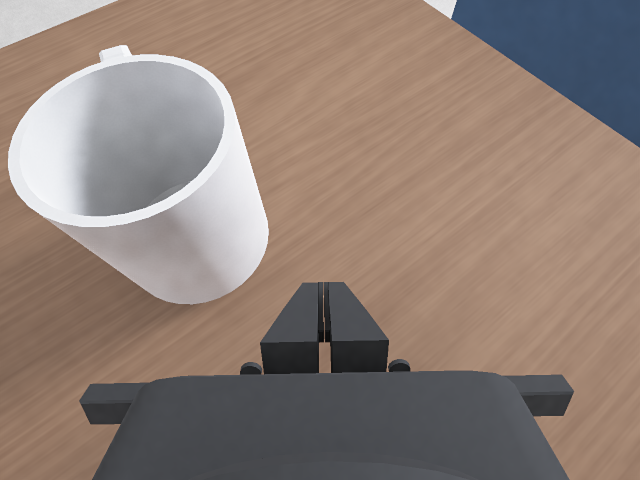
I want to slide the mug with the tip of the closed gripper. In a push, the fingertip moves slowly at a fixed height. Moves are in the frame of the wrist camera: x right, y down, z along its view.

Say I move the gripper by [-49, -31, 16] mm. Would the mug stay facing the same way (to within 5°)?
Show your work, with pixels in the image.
The push goes from [323, 287] to [204, 206].
In the image, it goes mostly left.
The center of mass is at [171, 191]. Projected to the push's height, it's at [164, 181].
The push's line passes through the center of mass.
Pushing left, through the center of mass, slides it with almost no turn.
Answer: Yes.
